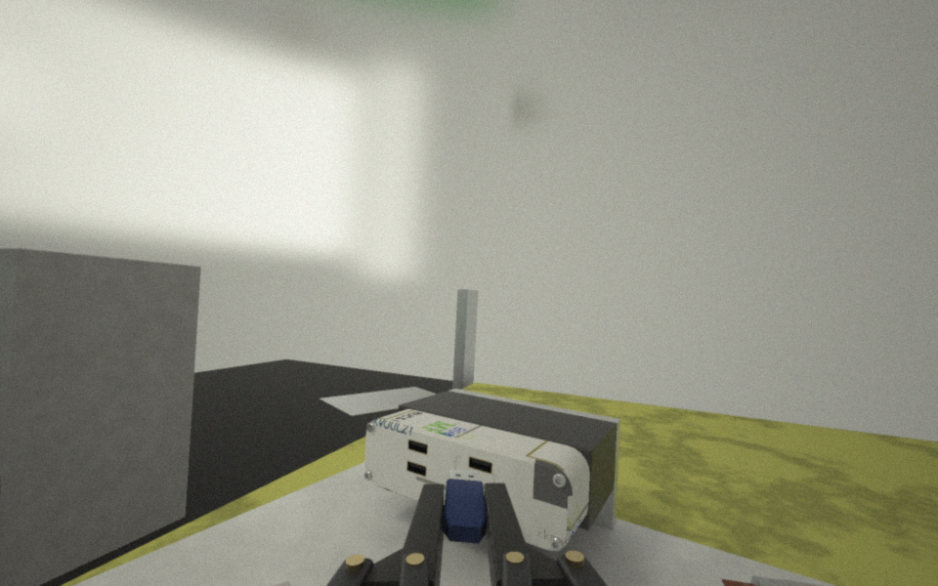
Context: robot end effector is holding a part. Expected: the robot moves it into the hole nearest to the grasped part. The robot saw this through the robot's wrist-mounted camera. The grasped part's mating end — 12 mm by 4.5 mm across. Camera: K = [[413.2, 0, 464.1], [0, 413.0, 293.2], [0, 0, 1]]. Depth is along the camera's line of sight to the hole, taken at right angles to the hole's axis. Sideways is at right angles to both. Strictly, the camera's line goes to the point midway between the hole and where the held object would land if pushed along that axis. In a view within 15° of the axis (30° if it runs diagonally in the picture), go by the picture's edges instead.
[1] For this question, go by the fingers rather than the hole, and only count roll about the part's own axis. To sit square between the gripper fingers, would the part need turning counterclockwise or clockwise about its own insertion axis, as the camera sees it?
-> Counterclockwise
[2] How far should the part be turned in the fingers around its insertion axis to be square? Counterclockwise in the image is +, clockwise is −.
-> 5.6°
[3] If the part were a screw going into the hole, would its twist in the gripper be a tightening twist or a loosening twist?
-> It would be a tightening twist of 5.6 degrees.
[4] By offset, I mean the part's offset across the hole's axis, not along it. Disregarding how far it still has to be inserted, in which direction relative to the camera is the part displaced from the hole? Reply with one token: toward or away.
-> toward
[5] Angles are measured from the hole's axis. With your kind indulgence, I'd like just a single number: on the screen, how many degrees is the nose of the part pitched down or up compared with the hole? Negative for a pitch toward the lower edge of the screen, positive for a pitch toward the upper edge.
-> +19.6°
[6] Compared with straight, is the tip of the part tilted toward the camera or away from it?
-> The tip is tilted 25.7° away from the camera.
